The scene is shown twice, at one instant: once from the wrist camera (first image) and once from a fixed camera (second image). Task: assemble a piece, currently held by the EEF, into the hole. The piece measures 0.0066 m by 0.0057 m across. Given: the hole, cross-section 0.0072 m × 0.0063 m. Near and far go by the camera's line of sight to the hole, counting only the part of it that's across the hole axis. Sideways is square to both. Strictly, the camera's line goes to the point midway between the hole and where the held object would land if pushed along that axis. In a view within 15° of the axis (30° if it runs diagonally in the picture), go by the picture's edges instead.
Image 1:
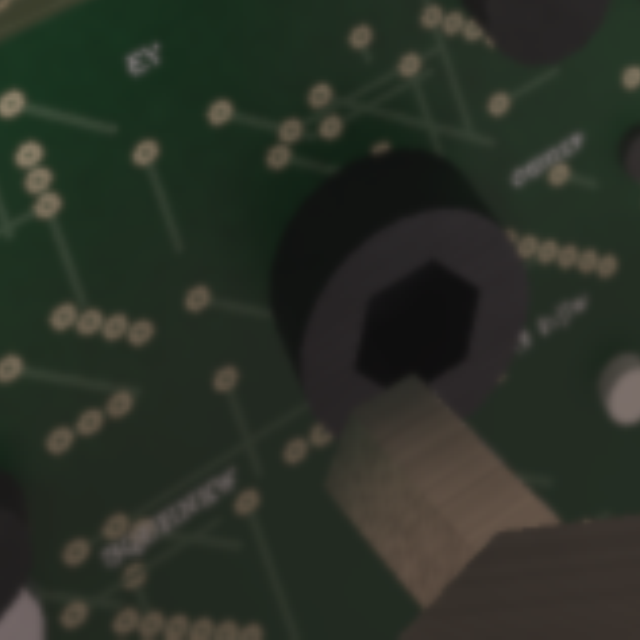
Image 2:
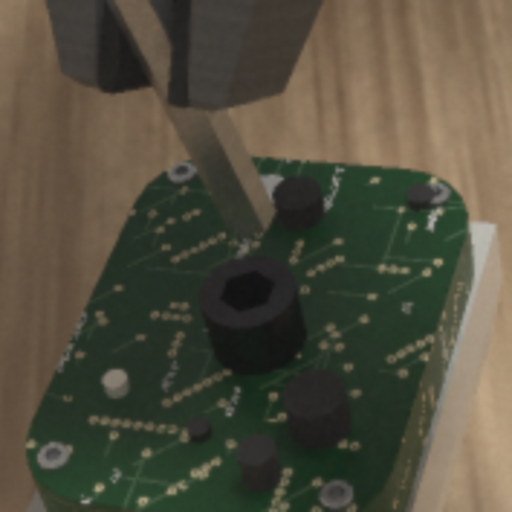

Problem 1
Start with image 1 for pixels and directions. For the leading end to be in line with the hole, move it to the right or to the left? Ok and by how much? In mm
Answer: 3.7 mm right

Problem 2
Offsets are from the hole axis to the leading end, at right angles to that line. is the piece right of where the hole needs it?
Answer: no

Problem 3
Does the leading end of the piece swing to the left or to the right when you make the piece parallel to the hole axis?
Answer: right

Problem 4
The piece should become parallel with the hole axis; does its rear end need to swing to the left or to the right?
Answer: left

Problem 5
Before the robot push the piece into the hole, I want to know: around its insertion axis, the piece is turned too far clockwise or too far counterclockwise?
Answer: Too far clockwise

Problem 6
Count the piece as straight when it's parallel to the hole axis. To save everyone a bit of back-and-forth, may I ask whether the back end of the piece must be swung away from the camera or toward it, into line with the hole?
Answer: Toward

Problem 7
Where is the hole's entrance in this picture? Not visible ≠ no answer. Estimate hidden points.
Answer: (418, 328)

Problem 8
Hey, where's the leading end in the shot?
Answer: (385, 442)

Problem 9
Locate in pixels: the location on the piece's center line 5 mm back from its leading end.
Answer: (432, 494)

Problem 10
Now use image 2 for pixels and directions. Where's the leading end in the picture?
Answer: (251, 219)

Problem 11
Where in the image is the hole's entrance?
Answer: (247, 291)

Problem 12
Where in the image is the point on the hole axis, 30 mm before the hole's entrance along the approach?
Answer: (202, 108)

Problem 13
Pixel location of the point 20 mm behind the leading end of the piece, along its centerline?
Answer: (198, 115)

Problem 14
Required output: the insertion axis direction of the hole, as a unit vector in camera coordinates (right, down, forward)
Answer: [0.16, 0.69, 0.70]

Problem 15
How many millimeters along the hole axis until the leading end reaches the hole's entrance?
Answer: 8.9 mm

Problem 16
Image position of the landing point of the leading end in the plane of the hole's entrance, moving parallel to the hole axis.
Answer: (263, 270)

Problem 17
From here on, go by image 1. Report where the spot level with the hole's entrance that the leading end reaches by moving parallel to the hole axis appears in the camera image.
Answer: (344, 356)

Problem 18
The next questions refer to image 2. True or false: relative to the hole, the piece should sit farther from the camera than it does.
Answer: False

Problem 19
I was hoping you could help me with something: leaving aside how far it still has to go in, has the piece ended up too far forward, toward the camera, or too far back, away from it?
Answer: back
